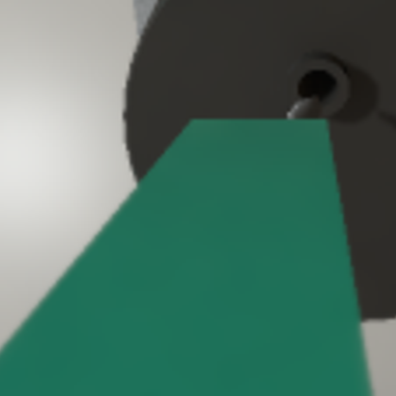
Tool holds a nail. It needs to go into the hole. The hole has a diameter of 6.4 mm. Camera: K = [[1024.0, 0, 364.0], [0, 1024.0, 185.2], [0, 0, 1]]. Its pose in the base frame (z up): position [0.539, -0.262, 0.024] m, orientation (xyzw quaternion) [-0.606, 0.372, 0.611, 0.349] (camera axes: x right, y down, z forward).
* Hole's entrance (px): x=318, y=88
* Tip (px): x=316, y=98
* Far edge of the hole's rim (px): x=317, y=107
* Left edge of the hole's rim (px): x=297, y=87
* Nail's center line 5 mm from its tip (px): x=310, y=109
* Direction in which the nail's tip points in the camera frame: [0.14, -0.41, 0.90]
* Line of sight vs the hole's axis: 23°
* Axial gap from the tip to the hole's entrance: 0.36 cm
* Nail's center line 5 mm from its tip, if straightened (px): x=315, y=111
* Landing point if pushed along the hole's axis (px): x=316, y=88
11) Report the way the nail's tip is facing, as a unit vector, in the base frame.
[-0.07, 0.98, -0.16]
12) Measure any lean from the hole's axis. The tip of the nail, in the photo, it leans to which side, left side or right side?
right
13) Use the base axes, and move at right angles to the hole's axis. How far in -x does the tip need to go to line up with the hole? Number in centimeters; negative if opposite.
0.00
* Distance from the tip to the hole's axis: 0.02 cm
